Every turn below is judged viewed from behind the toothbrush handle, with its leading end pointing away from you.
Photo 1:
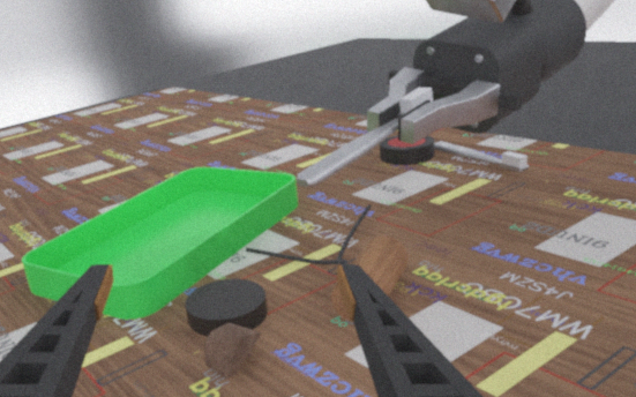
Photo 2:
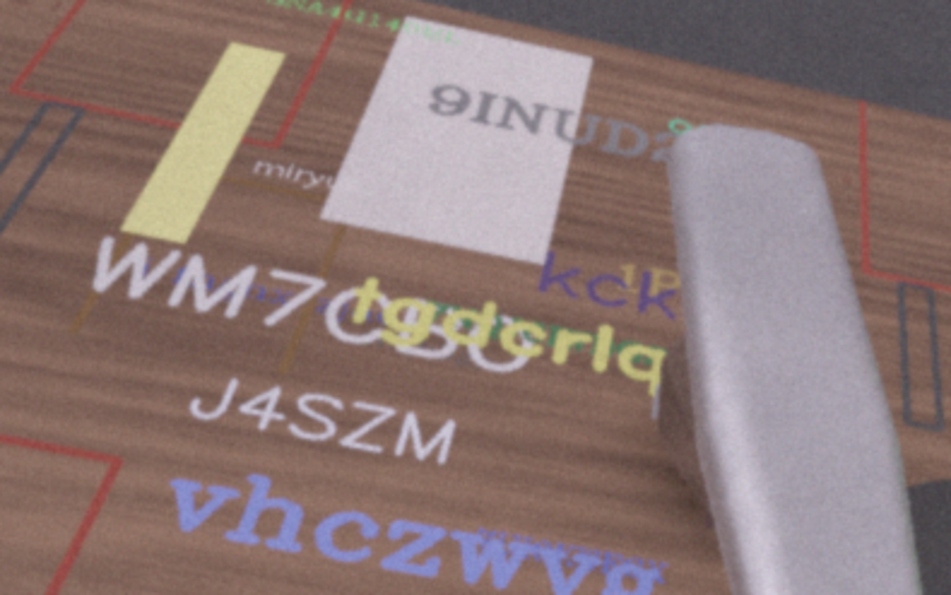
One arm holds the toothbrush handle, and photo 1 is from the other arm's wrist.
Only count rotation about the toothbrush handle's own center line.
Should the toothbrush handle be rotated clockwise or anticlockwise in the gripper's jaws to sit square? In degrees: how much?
anticlockwise, 7.6°
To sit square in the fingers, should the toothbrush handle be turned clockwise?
no
